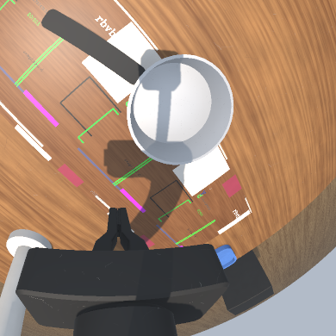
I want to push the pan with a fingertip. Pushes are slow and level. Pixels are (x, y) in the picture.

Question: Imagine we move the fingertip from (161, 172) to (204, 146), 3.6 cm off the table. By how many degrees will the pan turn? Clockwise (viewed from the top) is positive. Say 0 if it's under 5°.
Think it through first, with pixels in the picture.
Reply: In the picture, it goes mostly right.
The center of mass is at (171, 102). Projected to the push's height, it's at (176, 106).
The push's line passes below the center of mass.
Pushing right, below the center of mass, turns it counterclockwise.
Answer: -29
